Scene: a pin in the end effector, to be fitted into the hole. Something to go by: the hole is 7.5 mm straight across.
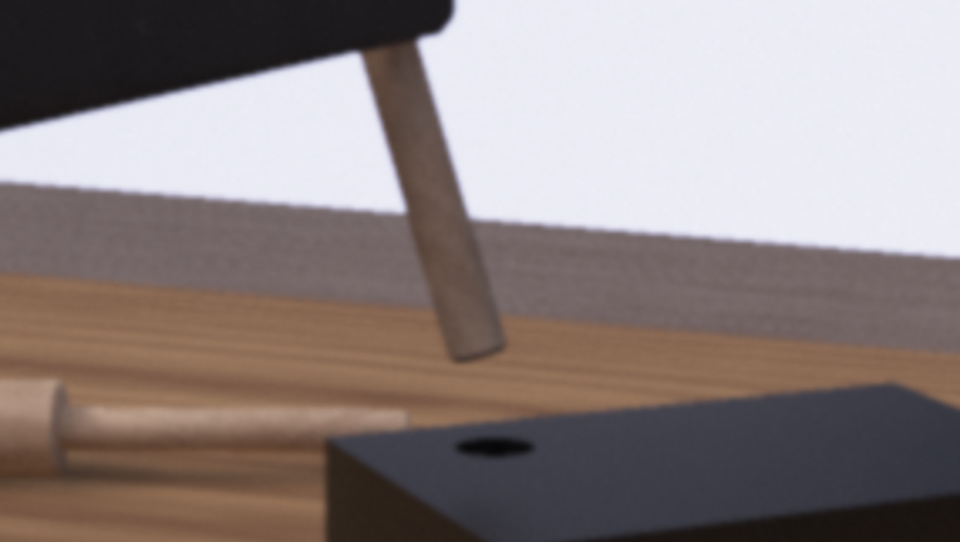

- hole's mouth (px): [494, 447]
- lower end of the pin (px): [480, 357]
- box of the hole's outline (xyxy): [453, 437, 535, 457]
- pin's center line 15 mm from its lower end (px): [434, 202]
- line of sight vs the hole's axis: 76°
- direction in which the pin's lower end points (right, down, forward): [0.26, 0.96, 0.09]
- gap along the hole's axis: 8.3 mm
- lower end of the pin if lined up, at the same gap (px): [495, 360]
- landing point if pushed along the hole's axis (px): [479, 444]

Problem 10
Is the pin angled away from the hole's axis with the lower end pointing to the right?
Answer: yes

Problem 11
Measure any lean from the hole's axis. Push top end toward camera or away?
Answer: toward
